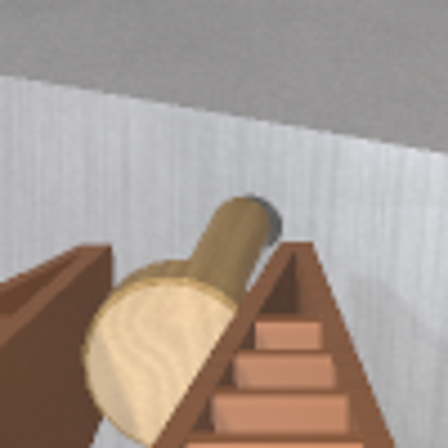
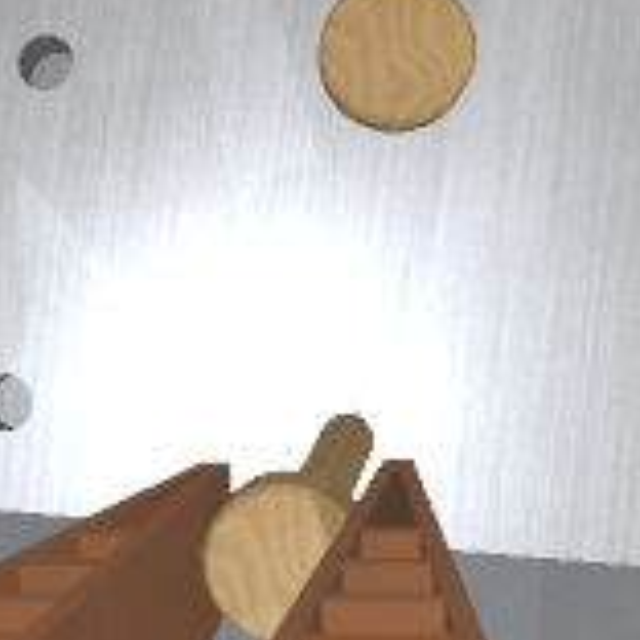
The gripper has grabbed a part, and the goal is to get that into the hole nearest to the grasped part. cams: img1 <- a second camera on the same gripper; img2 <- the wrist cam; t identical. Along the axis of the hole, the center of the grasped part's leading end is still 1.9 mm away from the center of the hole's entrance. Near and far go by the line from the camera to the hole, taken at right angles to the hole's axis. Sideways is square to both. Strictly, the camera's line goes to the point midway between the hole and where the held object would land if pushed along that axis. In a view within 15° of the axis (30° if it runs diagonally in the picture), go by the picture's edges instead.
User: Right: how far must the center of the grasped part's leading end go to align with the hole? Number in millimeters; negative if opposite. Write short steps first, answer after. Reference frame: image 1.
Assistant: Tip at (240, 226), hole at (253, 222)
Gap along the axis ≈ 1.9 mm
Pushed straight in, it lands at (246, 216)
Its miss has a component of 9.0 px left
Scale that way ≈ 10.37 px/mm
Offset = 9.0 / 10.37 = 0.9 mm
Answer: 0.9
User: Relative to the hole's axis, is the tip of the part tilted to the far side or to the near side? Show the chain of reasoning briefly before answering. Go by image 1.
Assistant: If it were straight, the part would be seen about 35° from end-on
It's seen about 18° from end-on
Its tail end leans 35 - 18 = 17° to the near side, so its tip points to the far side
Answer: Far side
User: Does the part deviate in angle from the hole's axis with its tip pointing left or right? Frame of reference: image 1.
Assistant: Left
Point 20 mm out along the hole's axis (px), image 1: (186, 334)
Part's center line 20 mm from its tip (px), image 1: (209, 291)
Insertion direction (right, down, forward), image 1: [0.12, -0.53, 0.84]
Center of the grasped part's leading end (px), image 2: (347, 439)
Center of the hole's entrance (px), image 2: (340, 433)
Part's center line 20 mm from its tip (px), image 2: (318, 498)
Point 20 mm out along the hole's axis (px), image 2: (348, 440)
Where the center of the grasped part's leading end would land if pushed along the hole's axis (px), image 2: (346, 439)
